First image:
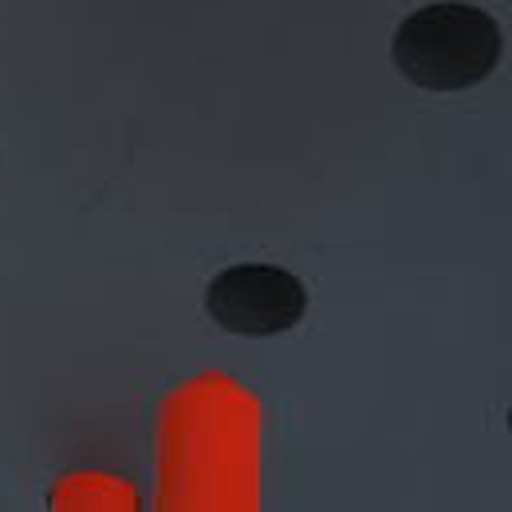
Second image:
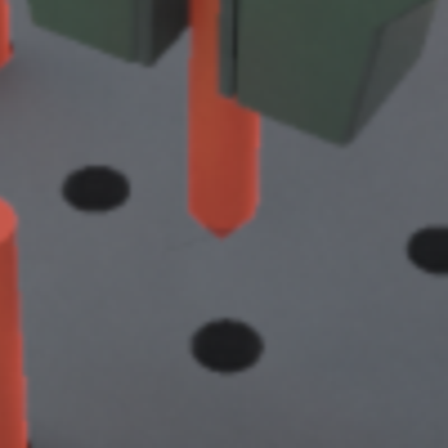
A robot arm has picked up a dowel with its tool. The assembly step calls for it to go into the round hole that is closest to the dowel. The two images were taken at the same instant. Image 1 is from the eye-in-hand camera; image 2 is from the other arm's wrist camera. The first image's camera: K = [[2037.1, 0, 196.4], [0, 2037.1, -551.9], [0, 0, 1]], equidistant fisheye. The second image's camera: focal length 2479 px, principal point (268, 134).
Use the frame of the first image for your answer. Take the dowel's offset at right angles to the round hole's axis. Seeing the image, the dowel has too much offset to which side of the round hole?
The left
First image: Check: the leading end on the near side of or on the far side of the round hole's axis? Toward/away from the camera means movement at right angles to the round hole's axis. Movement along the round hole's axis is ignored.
near side
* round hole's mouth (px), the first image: (255, 300)
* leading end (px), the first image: (212, 375)
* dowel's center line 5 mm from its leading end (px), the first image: (208, 437)
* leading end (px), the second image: (221, 233)
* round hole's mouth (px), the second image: (226, 345)
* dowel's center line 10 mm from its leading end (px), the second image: (223, 144)
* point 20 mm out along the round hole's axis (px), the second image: (231, 171)
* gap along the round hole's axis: 9.7 mm
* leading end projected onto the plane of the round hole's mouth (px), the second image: (218, 314)
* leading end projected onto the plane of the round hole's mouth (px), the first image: (217, 266)
